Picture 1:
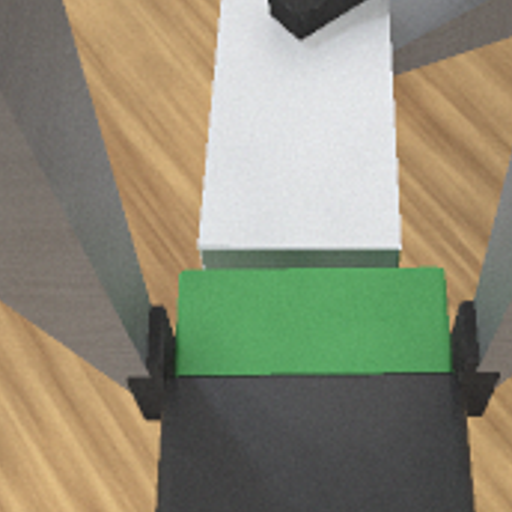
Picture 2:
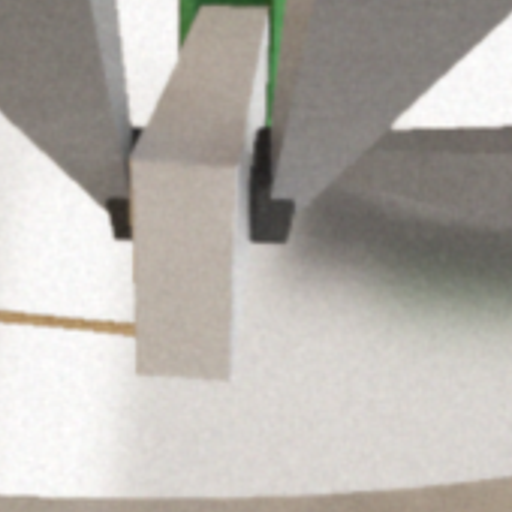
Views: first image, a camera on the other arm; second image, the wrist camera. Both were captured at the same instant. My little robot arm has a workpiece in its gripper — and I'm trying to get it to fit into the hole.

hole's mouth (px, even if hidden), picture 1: (312, 304)
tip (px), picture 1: (300, 274)
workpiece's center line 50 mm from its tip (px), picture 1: (304, 84)
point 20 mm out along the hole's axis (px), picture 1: (311, 211)
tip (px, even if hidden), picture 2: (233, 84)
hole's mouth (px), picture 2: (231, 66)
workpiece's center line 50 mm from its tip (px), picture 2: (210, 172)
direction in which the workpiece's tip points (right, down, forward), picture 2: [0.10, -0.43, 0.90]
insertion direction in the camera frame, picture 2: [-0.01, -0.45, 0.89]
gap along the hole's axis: 6.1 mm
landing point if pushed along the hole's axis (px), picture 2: (232, 75)
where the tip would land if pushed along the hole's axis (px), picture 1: (300, 304)
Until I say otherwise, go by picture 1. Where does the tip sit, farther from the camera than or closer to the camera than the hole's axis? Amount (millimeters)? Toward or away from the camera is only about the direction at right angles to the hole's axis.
closer, 0.3 mm
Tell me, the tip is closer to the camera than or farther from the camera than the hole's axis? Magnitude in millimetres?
closer, 0.3 mm
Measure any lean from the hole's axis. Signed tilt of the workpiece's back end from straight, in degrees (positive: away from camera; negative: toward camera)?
+6°
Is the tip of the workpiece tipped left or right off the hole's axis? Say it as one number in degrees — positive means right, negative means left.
-1
